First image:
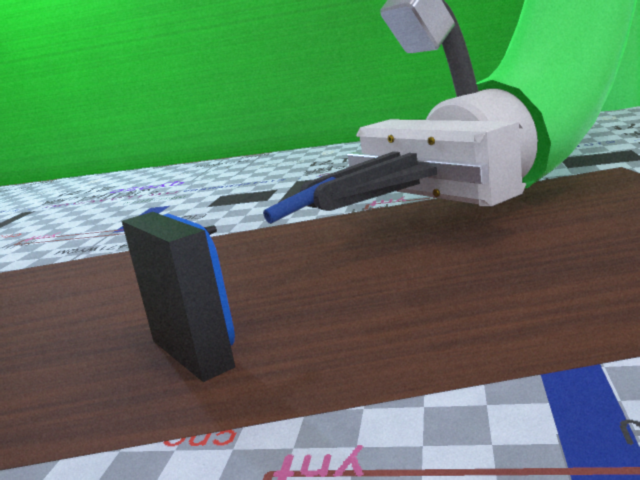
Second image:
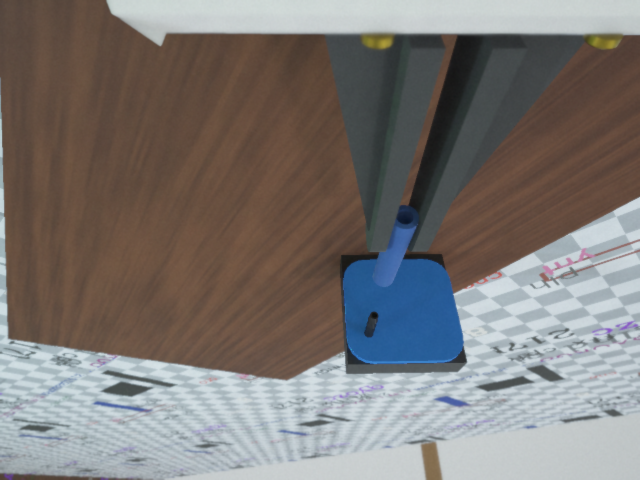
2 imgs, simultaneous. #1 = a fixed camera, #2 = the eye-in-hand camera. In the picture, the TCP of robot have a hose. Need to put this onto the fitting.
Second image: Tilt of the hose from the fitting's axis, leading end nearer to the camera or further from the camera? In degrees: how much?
further, 7°
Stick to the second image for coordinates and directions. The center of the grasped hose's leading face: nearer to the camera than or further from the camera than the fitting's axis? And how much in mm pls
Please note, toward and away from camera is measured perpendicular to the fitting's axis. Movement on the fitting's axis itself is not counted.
further, 2.5 mm
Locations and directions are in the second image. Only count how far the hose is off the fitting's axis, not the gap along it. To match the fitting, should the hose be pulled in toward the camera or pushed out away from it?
Pulled in
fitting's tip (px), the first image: (215, 228)
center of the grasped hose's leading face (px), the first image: (267, 216)
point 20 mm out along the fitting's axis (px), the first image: (250, 217)
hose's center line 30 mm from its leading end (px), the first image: (313, 194)
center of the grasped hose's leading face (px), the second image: (383, 277)
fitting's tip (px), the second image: (374, 315)
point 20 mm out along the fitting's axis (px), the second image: (380, 294)
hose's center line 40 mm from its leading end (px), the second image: (401, 225)
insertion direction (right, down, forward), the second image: [-0.01, 0.57, 0.82]
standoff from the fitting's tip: 29.2 mm
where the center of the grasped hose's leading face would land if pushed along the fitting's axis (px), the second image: (373, 309)
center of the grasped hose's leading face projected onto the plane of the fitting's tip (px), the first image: (216, 233)
